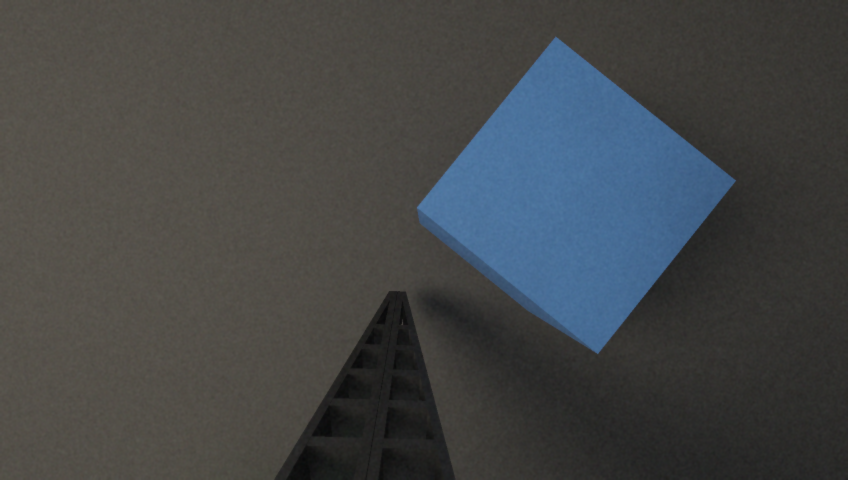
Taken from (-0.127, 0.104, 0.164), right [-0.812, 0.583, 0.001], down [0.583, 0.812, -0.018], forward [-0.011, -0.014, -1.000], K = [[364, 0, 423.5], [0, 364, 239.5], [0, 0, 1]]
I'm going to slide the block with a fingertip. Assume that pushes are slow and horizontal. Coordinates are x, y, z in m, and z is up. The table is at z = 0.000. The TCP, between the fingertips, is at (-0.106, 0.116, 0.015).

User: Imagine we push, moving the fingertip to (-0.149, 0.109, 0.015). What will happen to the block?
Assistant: It slides, and turns clockwise by about 10° (seen from above).

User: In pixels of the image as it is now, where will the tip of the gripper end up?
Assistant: (474, 225)
